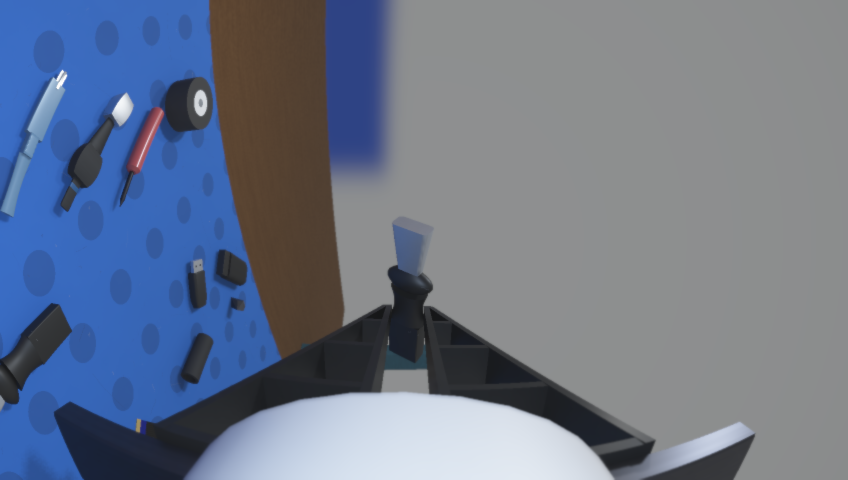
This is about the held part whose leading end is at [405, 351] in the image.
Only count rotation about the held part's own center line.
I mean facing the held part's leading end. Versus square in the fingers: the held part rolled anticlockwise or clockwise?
Anticlockwise
